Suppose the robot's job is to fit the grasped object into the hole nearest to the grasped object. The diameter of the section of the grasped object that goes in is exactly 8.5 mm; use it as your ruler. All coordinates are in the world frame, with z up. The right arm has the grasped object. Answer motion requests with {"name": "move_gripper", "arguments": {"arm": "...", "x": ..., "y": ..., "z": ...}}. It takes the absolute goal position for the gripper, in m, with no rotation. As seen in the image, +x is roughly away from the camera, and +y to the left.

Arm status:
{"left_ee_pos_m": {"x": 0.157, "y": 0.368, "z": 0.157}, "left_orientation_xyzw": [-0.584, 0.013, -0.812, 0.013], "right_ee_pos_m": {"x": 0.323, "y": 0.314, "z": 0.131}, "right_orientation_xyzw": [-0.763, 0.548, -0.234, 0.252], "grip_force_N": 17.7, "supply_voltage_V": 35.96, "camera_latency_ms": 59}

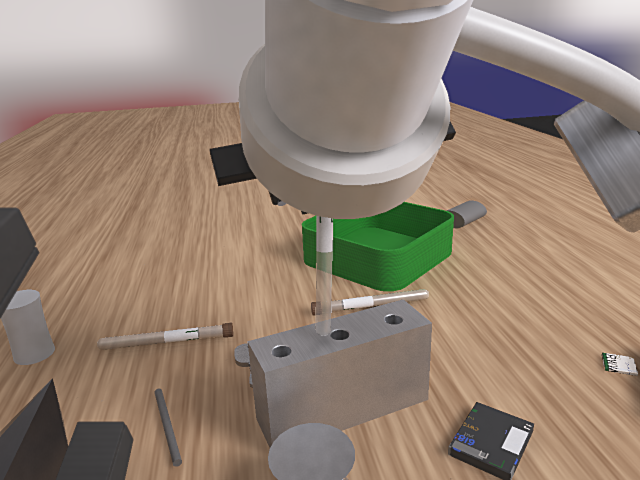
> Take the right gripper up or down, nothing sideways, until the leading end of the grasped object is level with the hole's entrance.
{"name": "move_gripper", "arguments": {"arm": "right", "x": 0.323, "y": 0.314, "z": 0.129}}
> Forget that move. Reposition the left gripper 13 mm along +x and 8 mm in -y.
{"name": "move_gripper", "arguments": {"arm": "left", "x": 0.170, "y": 0.360, "z": 0.157}}
